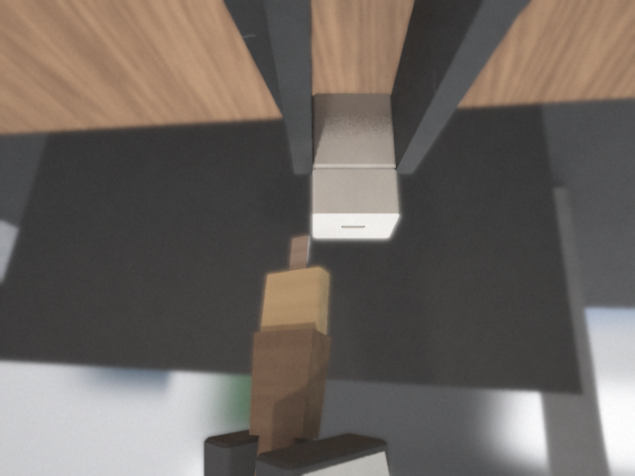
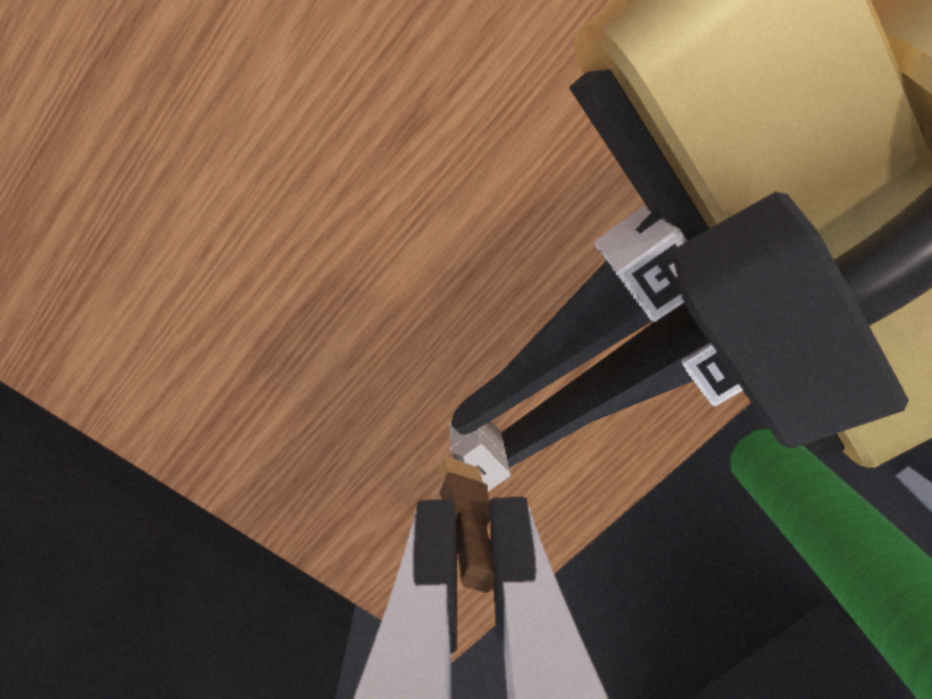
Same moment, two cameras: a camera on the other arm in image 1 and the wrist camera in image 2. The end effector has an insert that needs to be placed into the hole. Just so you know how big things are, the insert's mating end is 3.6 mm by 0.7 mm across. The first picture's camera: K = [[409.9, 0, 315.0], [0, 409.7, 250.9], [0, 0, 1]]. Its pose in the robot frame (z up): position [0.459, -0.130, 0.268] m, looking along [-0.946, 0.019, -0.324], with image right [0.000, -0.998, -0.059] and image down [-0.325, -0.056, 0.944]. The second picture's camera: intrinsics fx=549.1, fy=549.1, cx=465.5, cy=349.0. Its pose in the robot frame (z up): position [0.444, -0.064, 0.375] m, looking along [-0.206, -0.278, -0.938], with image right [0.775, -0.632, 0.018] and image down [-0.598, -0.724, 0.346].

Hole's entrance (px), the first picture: (353, 227)
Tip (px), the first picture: (301, 237)
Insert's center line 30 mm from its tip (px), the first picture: (284, 426)
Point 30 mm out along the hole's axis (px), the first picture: (359, 417)
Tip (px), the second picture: (457, 455)
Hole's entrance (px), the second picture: (481, 470)
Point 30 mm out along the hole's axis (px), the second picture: (491, 546)
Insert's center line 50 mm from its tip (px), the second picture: (479, 579)
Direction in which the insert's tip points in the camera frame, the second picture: [-0.10, -0.28, 0.96]
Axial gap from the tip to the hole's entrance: 1 mm
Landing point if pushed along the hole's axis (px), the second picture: (457, 453)
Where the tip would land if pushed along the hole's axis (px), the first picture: (301, 230)
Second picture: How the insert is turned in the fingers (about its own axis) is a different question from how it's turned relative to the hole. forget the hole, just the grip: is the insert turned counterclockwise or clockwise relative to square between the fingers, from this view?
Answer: clockwise
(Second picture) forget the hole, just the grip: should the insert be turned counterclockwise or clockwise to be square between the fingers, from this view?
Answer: counterclockwise
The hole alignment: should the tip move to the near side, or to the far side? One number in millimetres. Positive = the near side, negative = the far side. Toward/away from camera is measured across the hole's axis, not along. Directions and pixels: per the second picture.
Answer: -7
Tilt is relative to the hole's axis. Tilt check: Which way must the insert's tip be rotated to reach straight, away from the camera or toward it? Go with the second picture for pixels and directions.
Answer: The tip must be rotated 6.2° toward the camera.
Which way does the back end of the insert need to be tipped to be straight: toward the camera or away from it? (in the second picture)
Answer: The back end needs to be tipped away from the camera.
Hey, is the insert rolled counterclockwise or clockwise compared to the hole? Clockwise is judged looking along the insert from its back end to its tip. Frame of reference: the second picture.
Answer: Counterclockwise
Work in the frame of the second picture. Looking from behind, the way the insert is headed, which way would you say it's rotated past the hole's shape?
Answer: Counterclockwise.
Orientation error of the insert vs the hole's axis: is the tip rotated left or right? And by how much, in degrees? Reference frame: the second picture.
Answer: Left, 2.9 deg
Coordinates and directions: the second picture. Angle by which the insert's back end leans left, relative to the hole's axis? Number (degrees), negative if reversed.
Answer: -2.9
